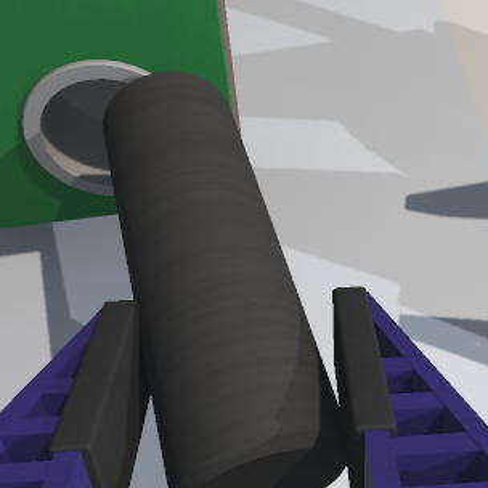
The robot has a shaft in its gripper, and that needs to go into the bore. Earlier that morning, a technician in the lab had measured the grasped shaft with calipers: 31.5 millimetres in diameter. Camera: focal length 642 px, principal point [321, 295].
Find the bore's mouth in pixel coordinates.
[110, 136]
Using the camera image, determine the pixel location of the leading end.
[168, 122]
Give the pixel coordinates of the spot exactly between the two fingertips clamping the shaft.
[240, 334]
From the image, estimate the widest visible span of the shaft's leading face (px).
112 px
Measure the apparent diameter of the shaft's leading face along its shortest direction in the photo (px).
90 px
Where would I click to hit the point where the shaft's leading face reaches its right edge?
[222, 121]
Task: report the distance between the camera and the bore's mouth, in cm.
17.6 cm
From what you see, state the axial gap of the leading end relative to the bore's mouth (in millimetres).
2 mm
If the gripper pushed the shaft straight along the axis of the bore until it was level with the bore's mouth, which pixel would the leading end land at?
[167, 117]
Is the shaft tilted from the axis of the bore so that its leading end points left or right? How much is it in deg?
Left, 8.0 deg
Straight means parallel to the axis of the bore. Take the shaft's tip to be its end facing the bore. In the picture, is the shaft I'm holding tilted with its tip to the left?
Yes
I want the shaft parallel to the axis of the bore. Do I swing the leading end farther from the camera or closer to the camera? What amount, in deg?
Farther, 1.1 deg
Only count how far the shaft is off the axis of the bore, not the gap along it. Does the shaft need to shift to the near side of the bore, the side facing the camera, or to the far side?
far
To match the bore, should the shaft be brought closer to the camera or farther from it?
Farther
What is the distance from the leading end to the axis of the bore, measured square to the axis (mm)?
16 mm
